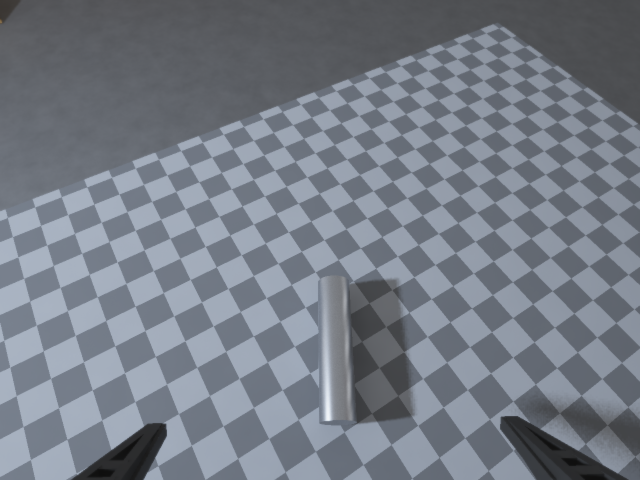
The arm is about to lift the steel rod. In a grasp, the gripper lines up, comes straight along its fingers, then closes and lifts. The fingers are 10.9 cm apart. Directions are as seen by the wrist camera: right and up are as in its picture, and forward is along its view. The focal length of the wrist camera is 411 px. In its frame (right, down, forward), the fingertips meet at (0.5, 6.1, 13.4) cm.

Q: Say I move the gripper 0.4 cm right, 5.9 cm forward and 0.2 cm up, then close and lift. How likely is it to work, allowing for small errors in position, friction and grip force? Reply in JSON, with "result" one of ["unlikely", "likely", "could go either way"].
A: {"result": "unlikely"}

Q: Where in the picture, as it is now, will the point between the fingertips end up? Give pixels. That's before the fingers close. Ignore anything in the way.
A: (339, 365)

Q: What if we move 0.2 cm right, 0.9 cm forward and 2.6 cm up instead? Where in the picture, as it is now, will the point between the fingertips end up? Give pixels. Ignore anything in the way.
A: (339, 339)

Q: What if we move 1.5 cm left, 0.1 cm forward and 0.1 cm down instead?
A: (290, 426)
